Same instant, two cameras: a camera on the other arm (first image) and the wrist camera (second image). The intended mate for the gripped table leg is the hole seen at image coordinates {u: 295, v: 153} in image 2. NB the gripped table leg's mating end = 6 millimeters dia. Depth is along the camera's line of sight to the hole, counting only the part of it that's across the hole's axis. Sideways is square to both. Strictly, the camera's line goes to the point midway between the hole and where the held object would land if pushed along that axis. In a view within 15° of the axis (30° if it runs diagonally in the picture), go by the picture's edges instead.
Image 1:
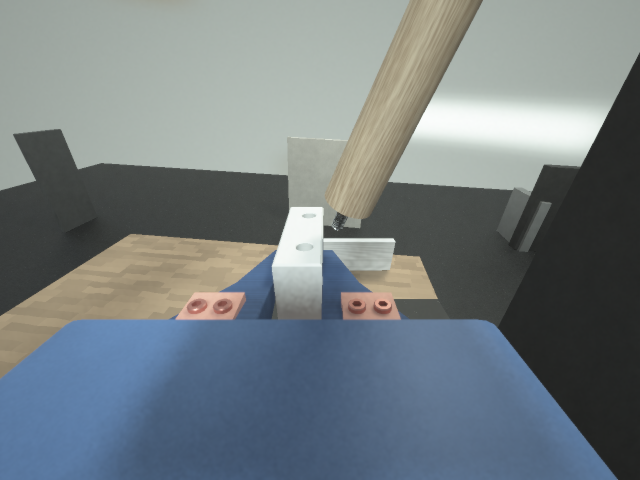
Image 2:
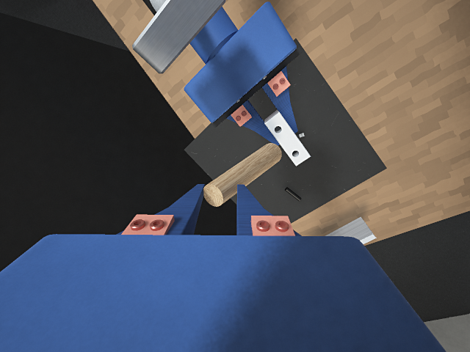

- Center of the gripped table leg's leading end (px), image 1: [336, 226]
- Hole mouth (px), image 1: [308, 215]
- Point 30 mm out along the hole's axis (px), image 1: [307, 158]
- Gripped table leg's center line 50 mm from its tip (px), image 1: [385, 126]
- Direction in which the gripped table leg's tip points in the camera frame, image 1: [-0.33, 0.70, 0.64]
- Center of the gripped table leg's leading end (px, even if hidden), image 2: [276, 150]
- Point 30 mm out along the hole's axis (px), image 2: [300, 161]
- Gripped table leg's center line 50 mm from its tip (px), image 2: [257, 163]
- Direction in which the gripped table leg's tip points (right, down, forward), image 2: [0.50, -0.37, 0.78]
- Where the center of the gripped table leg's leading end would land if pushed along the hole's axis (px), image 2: [276, 149]
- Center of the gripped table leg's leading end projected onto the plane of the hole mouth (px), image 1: [336, 228]
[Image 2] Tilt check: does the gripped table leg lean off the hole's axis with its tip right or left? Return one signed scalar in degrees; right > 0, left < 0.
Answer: 21.8
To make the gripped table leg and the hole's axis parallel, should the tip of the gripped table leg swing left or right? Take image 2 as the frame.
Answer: Left
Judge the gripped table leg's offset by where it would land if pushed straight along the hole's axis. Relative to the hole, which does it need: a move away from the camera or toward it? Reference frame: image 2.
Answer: away
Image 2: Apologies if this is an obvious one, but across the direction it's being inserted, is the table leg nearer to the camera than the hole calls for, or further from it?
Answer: nearer
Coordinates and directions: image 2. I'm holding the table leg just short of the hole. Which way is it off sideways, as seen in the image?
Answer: Left.
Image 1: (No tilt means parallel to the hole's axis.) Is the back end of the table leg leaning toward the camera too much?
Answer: Yes
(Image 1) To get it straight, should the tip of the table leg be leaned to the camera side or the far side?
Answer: Lean it 13.6° to the camera side.
